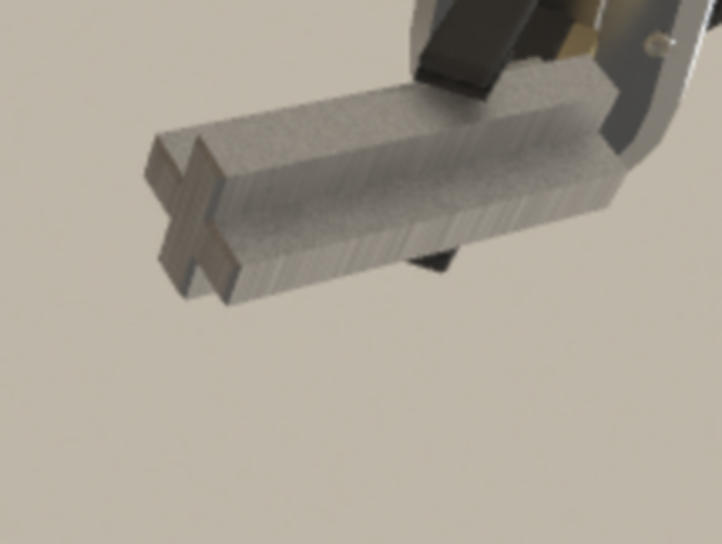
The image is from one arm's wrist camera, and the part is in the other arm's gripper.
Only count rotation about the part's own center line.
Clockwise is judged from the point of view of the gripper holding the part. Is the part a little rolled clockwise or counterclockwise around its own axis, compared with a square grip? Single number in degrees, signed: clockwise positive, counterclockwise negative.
-14
